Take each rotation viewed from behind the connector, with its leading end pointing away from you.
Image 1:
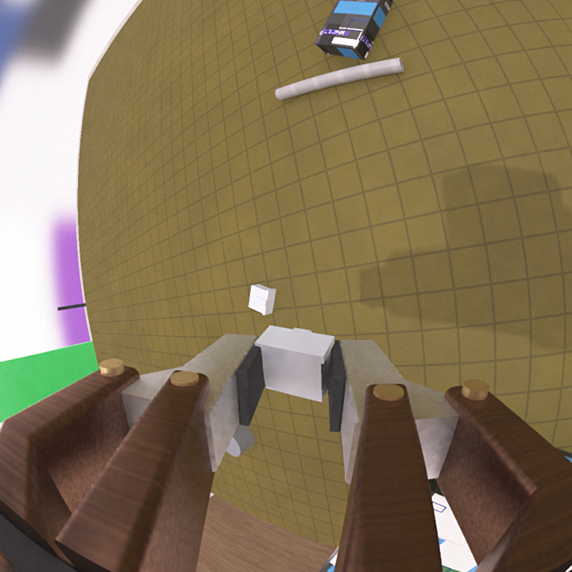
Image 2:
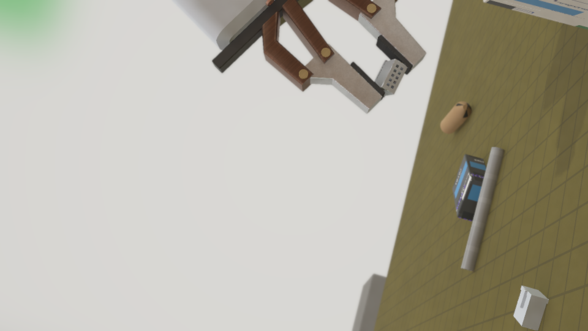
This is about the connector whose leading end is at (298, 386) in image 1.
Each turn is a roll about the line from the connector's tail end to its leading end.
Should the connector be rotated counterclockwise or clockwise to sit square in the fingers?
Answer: Counterclockwise
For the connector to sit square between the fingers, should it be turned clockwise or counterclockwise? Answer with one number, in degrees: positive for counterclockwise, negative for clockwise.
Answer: 18
